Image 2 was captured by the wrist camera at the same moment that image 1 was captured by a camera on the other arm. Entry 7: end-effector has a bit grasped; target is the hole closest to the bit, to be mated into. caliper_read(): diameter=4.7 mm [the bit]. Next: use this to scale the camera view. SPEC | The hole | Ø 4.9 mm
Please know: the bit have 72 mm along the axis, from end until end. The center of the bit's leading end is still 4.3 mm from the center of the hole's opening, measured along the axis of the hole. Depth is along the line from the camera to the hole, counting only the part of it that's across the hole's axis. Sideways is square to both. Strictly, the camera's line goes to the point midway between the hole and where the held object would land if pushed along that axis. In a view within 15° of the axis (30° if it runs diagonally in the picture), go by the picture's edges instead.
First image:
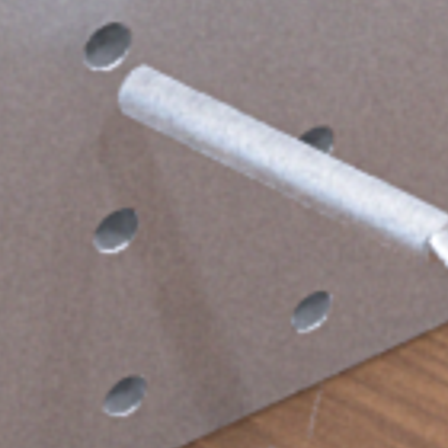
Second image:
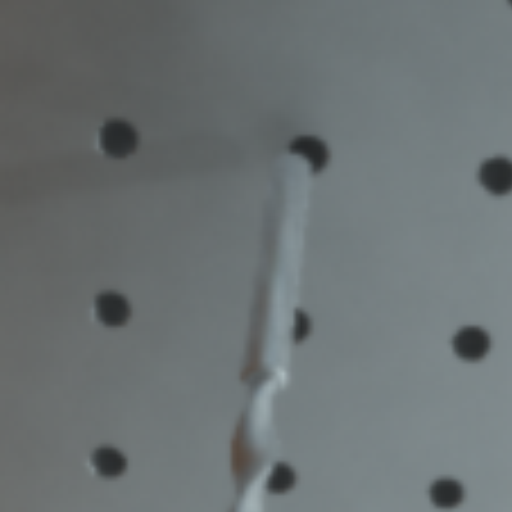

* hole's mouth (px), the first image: (108, 46)
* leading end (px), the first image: (131, 87)
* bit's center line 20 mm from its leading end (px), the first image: (315, 179)
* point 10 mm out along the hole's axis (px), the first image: (164, 107)
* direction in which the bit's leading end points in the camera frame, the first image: [-0.76, -0.30, 0.57]
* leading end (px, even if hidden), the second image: (291, 165)
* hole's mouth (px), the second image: (307, 155)
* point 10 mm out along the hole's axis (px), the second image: (304, 185)
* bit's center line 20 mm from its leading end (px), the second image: (274, 291)
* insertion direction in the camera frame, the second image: [0.00, -0.57, 0.82]
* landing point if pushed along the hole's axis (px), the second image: (293, 153)
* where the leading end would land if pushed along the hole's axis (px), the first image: (108, 61)
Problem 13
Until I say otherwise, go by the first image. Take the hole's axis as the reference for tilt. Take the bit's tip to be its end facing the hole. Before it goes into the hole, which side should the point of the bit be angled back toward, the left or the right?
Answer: It should be angled back toward the right.
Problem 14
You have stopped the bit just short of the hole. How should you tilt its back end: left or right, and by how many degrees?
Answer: Left, 19°
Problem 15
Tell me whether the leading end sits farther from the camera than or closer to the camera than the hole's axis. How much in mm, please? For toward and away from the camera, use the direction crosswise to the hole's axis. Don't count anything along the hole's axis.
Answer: 1.4 mm farther
